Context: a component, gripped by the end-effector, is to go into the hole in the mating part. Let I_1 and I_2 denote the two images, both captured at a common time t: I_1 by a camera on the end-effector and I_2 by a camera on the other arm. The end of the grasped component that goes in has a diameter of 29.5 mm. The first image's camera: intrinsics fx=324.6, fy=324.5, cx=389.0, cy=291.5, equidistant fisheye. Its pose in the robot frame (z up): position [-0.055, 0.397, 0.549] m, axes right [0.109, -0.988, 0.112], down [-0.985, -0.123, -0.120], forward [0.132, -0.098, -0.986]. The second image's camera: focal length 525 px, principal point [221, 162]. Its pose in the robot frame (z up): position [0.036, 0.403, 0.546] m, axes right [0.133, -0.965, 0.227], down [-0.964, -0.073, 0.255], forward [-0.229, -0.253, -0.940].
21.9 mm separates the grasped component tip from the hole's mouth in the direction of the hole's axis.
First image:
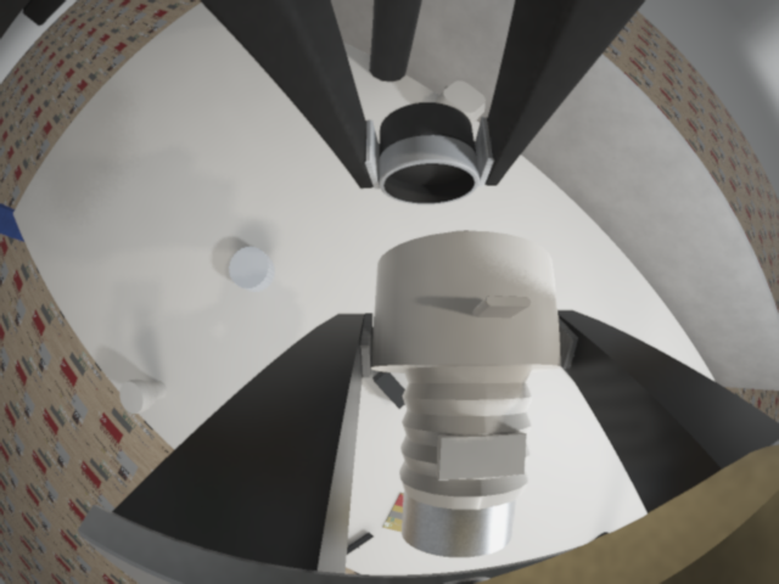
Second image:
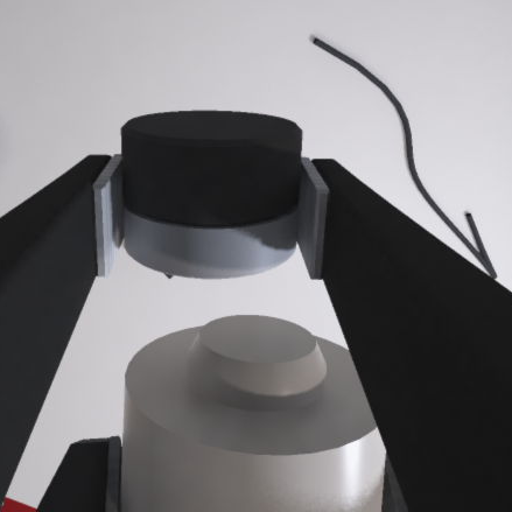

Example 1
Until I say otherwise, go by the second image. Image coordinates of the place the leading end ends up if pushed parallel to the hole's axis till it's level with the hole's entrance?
[261, 239]

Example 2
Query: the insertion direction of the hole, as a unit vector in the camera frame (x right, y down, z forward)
[0.02, -0.97, -0.24]

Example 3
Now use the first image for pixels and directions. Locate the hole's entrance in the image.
[429, 186]

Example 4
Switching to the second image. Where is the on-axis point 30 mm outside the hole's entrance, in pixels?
[208, 372]

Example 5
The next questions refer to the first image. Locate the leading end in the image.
[463, 248]

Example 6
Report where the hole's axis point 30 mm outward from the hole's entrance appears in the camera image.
[433, 272]

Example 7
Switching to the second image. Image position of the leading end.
[257, 336]

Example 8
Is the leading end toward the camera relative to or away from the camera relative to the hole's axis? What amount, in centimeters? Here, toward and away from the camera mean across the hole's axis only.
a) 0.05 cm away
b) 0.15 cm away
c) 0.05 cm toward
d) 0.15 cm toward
b

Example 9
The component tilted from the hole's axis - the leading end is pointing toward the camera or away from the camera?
away

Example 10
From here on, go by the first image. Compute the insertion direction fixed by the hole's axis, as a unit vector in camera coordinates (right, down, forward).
[-0.01, -0.99, 0.14]

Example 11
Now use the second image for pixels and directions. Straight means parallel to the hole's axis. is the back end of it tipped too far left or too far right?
left

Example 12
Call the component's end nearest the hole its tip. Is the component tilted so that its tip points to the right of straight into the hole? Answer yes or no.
yes

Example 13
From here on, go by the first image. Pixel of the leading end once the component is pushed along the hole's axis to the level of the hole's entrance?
[459, 186]

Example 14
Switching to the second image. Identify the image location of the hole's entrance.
[210, 241]

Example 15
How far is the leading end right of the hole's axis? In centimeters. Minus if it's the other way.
1.02

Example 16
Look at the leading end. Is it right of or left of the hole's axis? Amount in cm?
right, 1.02 cm
